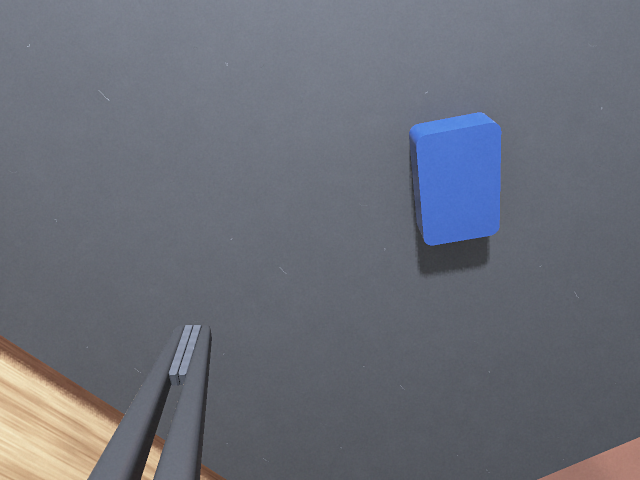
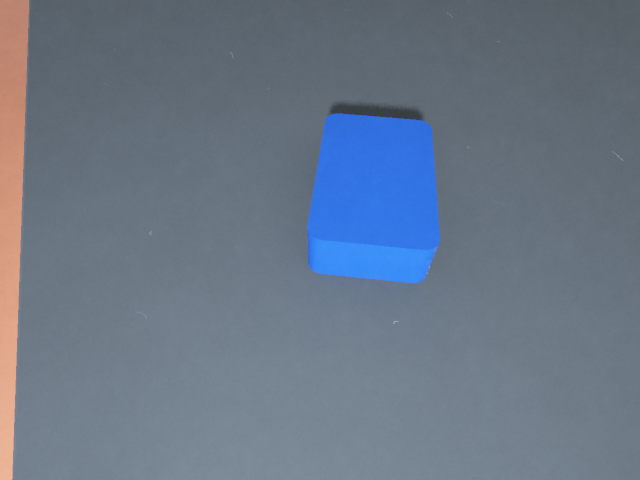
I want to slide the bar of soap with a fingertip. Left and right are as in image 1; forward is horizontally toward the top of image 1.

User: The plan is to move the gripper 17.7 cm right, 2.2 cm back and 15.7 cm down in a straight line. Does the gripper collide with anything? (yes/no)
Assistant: no
